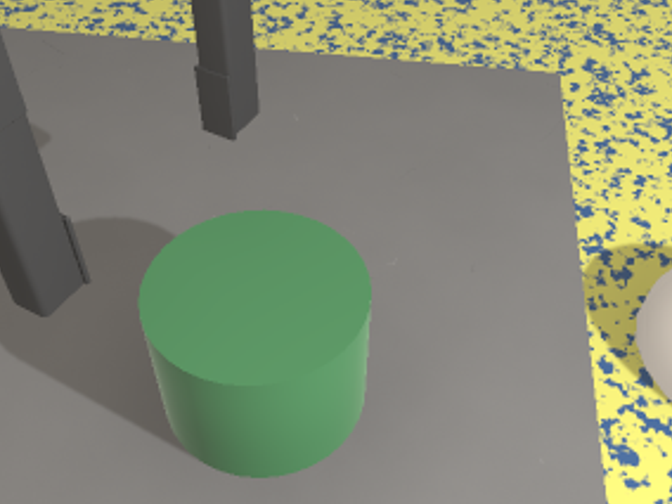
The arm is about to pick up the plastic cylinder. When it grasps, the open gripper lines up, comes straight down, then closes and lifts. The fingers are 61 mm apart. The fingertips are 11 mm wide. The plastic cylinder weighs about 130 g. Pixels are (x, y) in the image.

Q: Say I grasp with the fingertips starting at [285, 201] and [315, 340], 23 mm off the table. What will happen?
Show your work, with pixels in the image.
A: Way in: a finger hits the plastic cylinder at [296, 289].
Answer: A finger hits the plastic cylinder on the way in.
